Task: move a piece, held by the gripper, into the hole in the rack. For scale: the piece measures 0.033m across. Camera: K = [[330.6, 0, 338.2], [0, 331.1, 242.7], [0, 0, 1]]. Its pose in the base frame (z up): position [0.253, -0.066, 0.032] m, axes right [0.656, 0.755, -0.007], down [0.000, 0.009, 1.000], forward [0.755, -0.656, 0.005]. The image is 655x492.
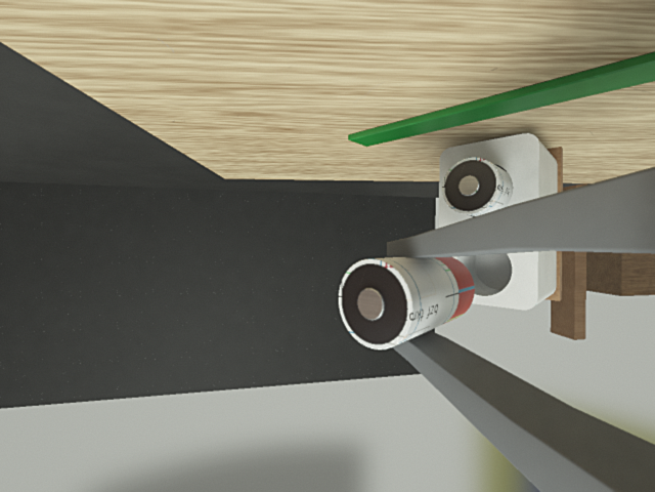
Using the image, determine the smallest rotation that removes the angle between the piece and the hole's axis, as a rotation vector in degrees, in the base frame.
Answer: [0, 0, 0]
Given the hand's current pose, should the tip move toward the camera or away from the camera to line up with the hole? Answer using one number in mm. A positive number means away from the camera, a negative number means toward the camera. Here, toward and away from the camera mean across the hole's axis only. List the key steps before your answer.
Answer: Tip at (441, 287), hole at (482, 268)
Gap along the axis ≈ 58.2 mm
Pushed straight in, it lands at (479, 278)
Its miss has a component of 4.8 px away from the camera
Scale that way ≈ 1.6 px/mm
Offset = 4.8 / 1.6 = 3.0 mm
So: -3.0
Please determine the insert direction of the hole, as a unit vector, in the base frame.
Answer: [1.00, 0.00, 0.00]
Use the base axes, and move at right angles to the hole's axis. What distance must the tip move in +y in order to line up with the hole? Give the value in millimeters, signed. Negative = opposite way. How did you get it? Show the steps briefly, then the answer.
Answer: Move down in the image ≈ -5.5 mm, along [0.00, 0.27, 0.96]
Move away from the camera ≈ -3.0 mm, along [0.00, -0.96, 0.27]
y: -5.5 × 0.27 + -3.0 × -0.96 = 1.4 mm
So: 1.4
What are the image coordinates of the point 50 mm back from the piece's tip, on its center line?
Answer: (388, 299)
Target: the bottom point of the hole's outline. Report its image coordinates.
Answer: (489, 295)
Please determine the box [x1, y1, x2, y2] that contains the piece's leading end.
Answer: [412, 254, 474, 320]
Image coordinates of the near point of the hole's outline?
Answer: (511, 262)
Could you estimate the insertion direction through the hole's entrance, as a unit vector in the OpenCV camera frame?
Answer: [0.66, 0.00, 0.75]
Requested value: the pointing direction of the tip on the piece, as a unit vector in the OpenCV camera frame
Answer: [0.66, 0.00, 0.75]
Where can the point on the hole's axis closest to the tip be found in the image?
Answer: (444, 275)
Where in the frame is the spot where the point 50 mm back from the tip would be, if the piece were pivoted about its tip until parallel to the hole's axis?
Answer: (388, 299)
